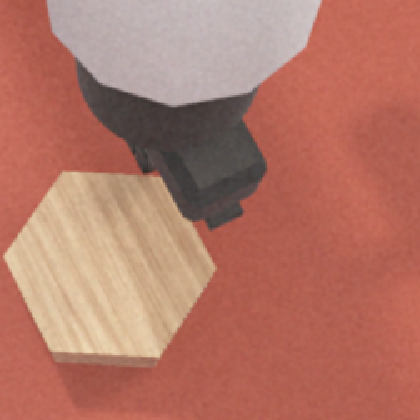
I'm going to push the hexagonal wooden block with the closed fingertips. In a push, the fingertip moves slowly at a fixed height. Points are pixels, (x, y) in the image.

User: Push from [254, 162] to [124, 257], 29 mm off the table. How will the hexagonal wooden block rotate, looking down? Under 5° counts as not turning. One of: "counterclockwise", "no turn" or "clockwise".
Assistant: no turn
